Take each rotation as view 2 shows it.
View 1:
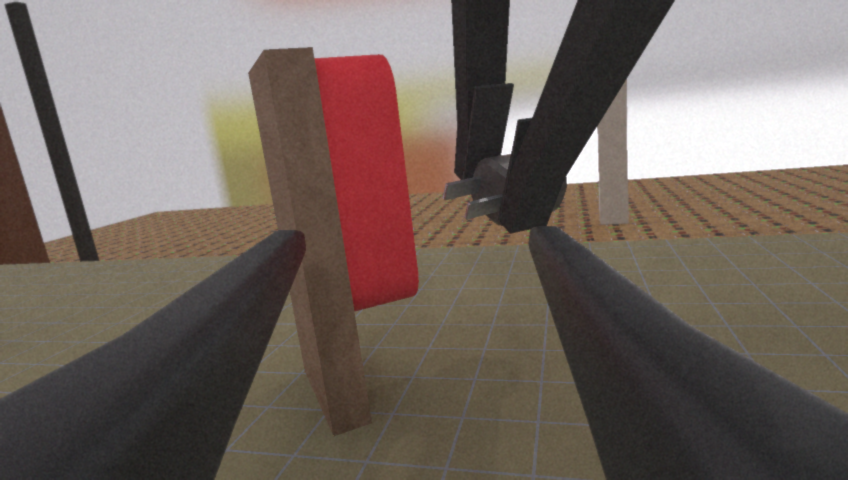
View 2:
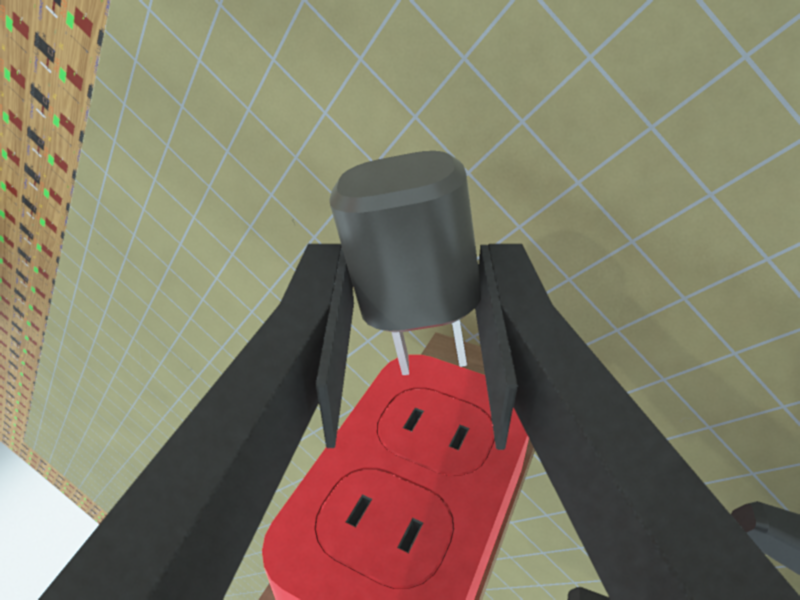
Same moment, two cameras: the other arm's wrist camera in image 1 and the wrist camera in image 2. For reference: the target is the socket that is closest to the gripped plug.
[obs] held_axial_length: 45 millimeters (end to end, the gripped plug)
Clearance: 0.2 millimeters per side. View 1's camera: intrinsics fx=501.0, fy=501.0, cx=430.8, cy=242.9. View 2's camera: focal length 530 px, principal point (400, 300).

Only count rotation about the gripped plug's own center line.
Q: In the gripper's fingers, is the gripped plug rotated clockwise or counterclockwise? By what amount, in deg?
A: 1° counterclockwise
